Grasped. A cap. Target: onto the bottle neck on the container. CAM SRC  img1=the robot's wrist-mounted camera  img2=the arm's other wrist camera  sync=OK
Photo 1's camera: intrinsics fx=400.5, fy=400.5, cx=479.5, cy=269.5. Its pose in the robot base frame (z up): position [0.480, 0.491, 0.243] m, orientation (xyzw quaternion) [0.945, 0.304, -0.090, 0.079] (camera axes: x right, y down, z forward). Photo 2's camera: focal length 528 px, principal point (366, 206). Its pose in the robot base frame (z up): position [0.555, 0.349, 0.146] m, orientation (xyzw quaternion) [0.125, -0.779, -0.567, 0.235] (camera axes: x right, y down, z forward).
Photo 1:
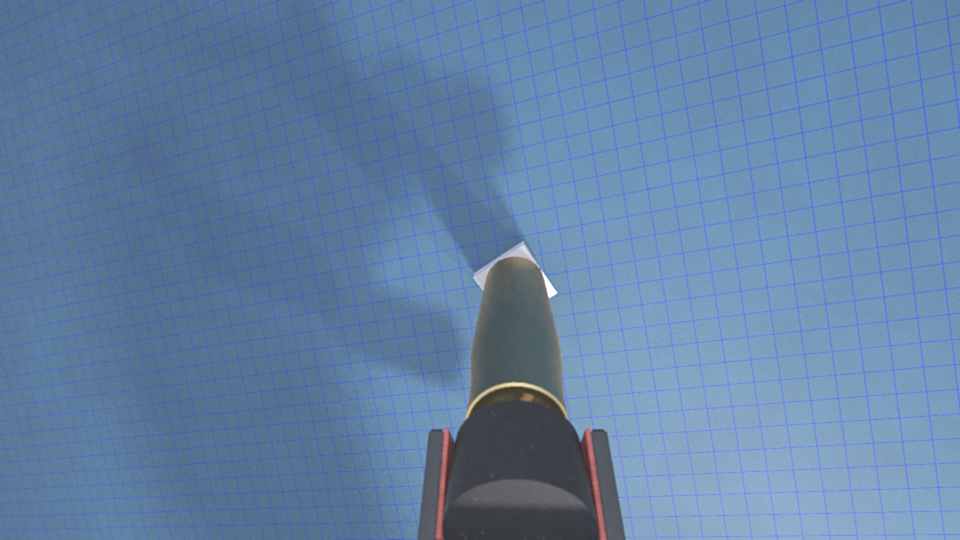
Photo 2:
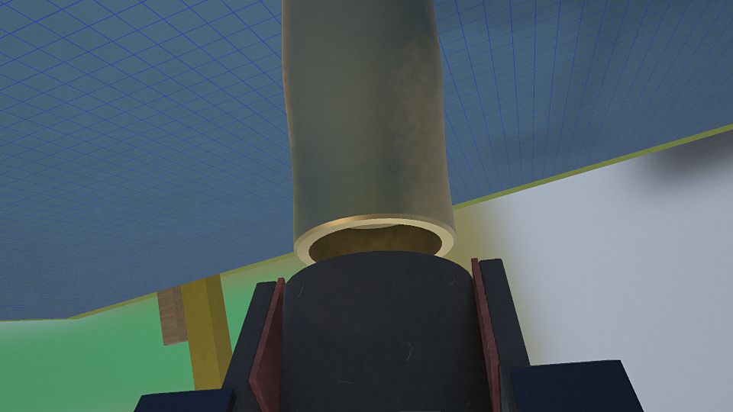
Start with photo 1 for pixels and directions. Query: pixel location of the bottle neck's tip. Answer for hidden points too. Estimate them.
(516, 429)

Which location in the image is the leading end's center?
(517, 449)

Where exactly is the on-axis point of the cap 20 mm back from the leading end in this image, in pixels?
(518, 517)

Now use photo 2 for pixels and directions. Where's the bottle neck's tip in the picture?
(375, 250)

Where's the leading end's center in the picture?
(378, 290)

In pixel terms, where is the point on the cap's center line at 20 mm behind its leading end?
(384, 404)

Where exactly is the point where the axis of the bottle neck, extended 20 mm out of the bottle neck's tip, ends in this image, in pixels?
(383, 356)

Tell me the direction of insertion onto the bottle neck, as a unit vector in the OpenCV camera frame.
[-0.06, -0.90, 0.43]

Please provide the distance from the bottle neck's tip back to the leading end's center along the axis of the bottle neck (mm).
8 mm

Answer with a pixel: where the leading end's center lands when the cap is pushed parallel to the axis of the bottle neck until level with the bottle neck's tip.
(375, 250)

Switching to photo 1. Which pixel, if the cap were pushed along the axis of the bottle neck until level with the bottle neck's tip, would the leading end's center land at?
(516, 429)

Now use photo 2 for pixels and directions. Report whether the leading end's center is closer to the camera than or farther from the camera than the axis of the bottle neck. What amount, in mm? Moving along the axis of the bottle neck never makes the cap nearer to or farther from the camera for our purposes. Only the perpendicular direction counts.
0 mm

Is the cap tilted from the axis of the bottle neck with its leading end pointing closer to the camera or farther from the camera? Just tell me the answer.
Farther

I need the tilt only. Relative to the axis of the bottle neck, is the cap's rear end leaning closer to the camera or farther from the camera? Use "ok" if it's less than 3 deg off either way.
Closer

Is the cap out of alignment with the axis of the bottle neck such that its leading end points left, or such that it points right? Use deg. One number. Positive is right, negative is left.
1.1
